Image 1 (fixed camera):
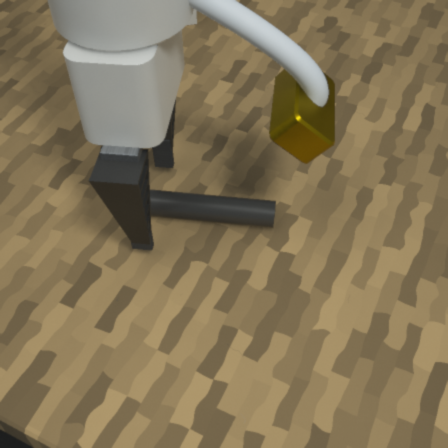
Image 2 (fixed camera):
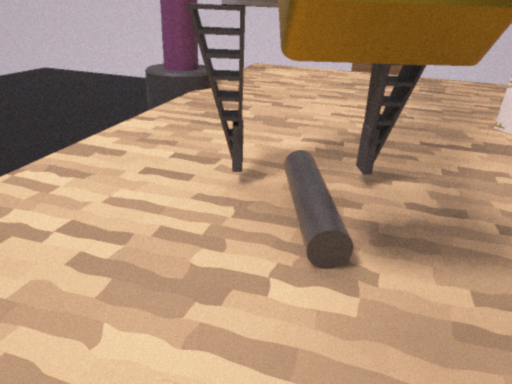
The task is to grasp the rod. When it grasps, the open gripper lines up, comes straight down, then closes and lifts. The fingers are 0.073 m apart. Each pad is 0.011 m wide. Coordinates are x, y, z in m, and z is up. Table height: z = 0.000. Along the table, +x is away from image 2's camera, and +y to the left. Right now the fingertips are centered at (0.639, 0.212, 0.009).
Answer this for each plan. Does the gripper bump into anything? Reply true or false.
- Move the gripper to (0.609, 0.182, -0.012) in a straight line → true
